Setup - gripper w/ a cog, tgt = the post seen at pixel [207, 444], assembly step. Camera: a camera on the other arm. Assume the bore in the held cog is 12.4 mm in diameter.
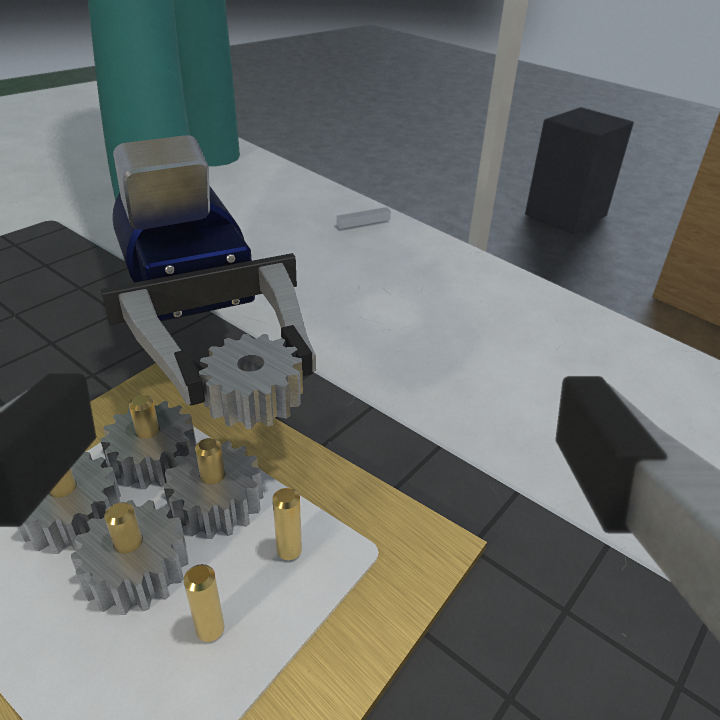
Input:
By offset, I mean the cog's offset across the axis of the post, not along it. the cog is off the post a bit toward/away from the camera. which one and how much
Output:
away, 12.5 mm

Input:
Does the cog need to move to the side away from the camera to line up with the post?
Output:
No

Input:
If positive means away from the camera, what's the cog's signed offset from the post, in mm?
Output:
+12.5 mm

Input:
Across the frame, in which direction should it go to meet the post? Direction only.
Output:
left

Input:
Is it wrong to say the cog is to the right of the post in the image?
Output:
No
